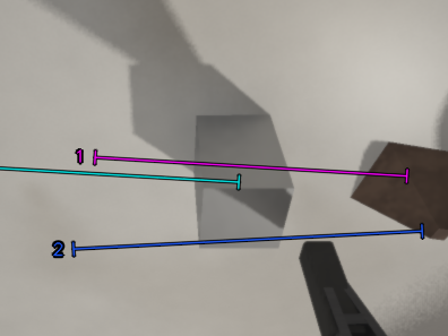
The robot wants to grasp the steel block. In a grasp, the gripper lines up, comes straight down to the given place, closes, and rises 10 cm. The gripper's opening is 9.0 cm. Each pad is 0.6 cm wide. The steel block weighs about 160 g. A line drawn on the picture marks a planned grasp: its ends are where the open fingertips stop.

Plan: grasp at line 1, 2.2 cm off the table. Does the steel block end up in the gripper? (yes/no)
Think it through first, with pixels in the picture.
Open fingertips: [95, 157] and [406, 176]
Way in: clear.
The fingers overlap it by 0.9 cm from their tips.
Width at the pads: 2.4 cm
Once gripped, the pads press on it head-on.
Weight: about 160 g
Center of mass: [236, 179], 1.2 cm horizontally from the middle of where it's gripped
The pads can hold that.
Answer: yes
